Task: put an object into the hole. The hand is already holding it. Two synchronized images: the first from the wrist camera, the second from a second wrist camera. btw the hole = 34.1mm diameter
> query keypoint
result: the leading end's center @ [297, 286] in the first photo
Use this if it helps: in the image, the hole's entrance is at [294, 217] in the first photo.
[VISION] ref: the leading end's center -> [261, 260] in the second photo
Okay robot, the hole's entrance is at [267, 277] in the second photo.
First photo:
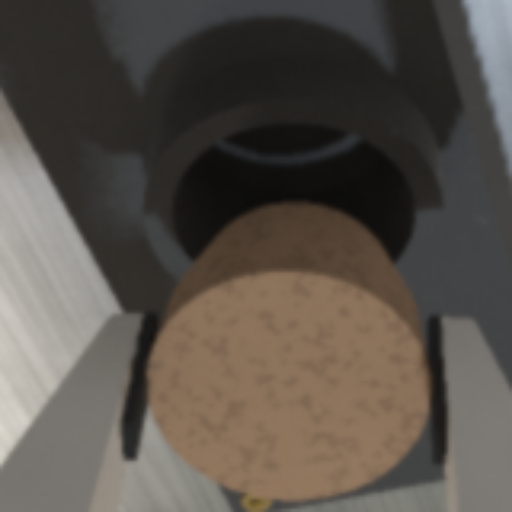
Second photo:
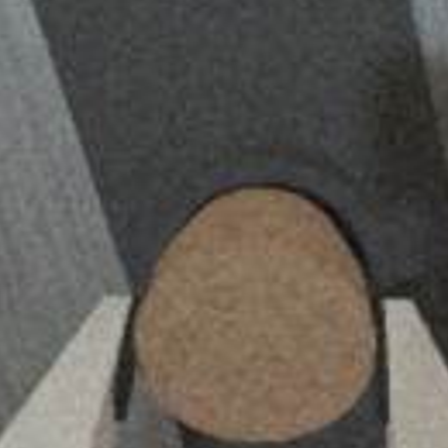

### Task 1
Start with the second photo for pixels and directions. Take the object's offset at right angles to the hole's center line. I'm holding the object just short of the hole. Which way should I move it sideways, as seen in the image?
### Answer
Right.

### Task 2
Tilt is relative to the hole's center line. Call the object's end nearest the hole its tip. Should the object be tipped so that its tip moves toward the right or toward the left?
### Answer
Its tip should move toward the right.

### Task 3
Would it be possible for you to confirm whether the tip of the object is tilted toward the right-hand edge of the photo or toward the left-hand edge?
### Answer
It is tilted toward the left-hand edge.

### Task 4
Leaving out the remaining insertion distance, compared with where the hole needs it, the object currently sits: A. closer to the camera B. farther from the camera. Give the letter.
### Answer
A

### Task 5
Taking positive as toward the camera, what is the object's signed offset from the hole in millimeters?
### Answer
+5.8 mm

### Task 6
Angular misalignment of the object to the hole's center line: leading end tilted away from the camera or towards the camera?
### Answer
towards

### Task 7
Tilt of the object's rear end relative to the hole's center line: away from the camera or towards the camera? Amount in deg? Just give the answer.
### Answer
11° away
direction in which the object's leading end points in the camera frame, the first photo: [-0.01, -0.54, 0.84]
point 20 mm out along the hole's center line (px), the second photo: [258, 323]
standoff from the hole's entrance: 7.7 mm
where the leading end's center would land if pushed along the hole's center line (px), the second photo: [265, 244]
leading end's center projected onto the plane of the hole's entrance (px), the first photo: [297, 248]

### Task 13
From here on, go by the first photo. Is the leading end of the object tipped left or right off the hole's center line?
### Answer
right
